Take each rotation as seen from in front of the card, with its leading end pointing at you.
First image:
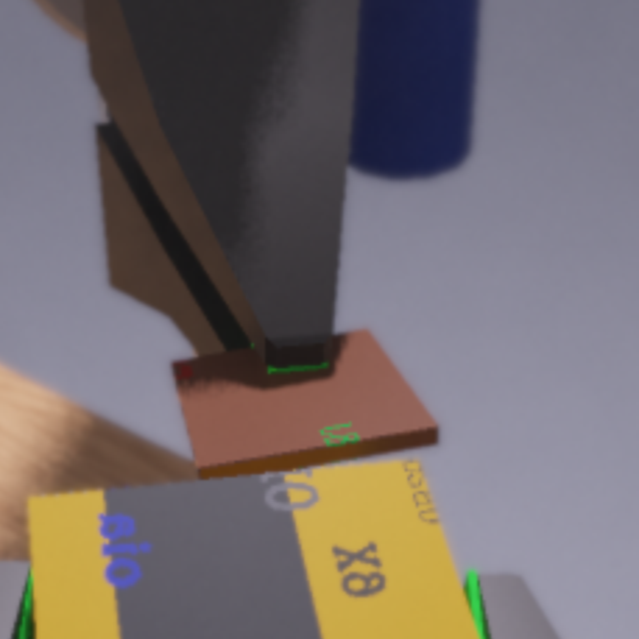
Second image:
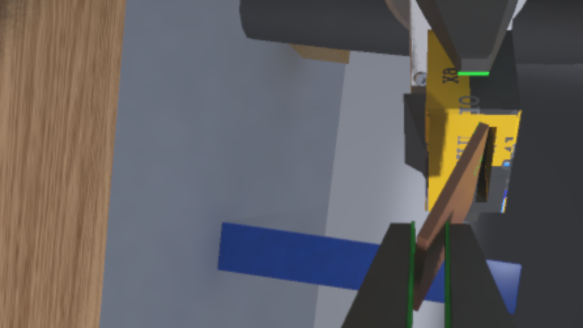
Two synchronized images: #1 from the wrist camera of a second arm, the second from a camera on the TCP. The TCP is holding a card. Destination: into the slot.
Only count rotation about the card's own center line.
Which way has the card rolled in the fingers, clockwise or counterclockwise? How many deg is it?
Counterclockwise, 5 deg
